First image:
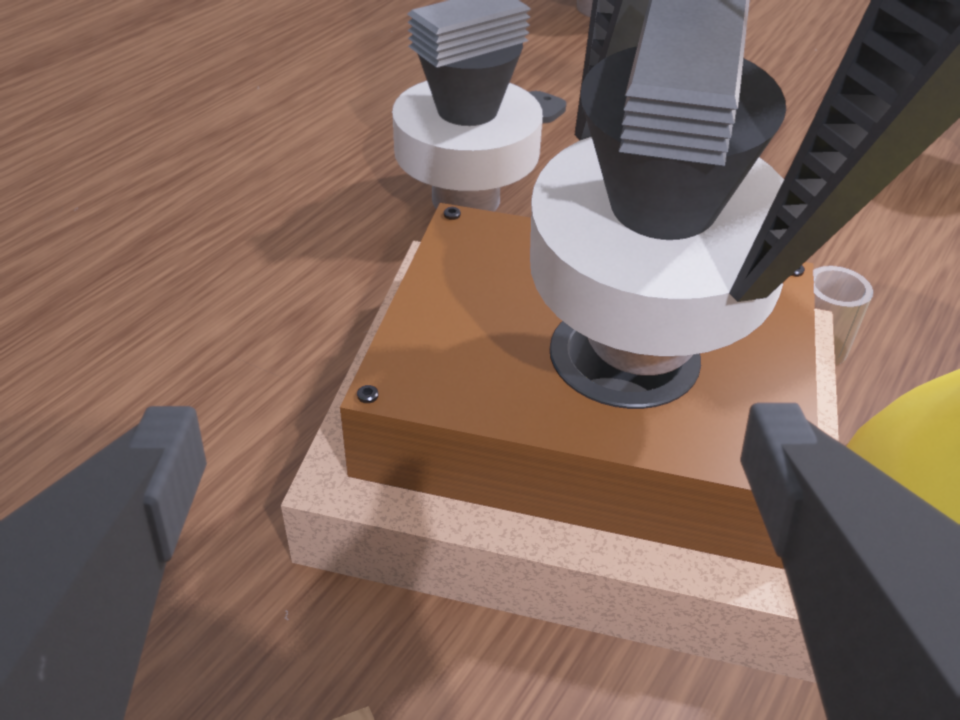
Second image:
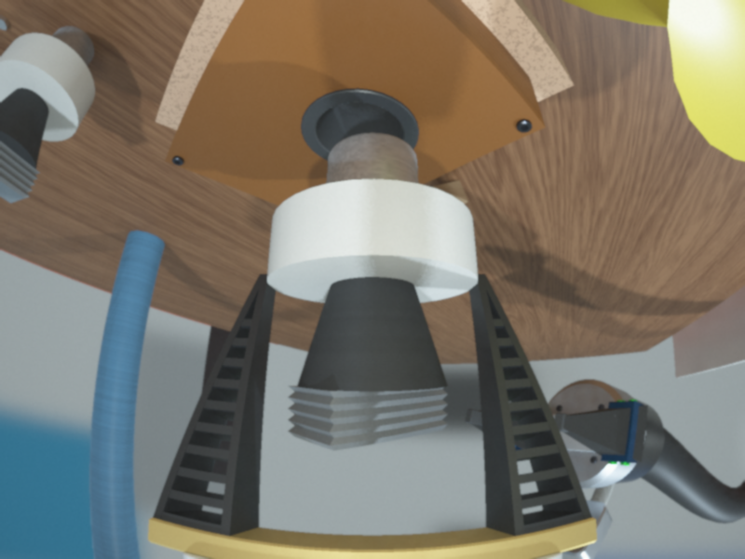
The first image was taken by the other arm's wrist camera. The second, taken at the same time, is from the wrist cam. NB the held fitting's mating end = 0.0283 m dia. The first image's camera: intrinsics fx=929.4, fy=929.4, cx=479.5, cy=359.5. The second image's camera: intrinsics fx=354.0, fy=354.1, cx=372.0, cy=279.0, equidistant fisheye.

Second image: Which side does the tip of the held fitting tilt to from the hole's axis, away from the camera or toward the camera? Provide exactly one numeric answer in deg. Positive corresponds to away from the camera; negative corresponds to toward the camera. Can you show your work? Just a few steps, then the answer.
If it were straight, the held fitting would be seen about 52° from end-on
It's seen about 56° from end-on
Its rear end leans 56 - 52 = 4° away from the camera, so its tip points toward the camera
Answer: -4

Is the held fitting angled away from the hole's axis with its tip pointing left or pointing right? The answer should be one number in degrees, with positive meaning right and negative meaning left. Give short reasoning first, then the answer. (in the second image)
Tip at (372, 158)
50 mm back along its center line: (372, 314)
If it were straight, that would be at (359, 311)
The difference has a component of 13.7 px right
At about 3.72 px/mm, that's 13.7 / 3.72 = 3.7 mm
Its rear end leans asin(3.7 / 50) = 4° that way, so its tip points left
Answer: -4

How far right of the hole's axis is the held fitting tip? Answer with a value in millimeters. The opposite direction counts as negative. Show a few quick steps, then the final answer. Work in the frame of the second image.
Tip at (372, 158), hole at (359, 134)
Gap along the axis ≈ 10.0 mm
Pushed straight in, it lands at (374, 135)
Its miss has a component of 15.2 px right
Scale that way ≈ 2.98 px/mm
Offset = 15.2 / 2.98 = 5.1 mm
Answer: 5.1
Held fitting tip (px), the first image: (641, 334)
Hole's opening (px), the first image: (625, 350)
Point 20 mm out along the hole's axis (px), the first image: (636, 292)
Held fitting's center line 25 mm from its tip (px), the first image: (654, 262)
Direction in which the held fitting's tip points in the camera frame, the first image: [0.02, 0.65, 0.76]
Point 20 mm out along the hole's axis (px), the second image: (353, 182)
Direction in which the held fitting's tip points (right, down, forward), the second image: [0.00, -0.97, 0.24]
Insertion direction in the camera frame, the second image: [0.07, -0.94, 0.32]
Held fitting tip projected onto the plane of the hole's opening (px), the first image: (636, 362)
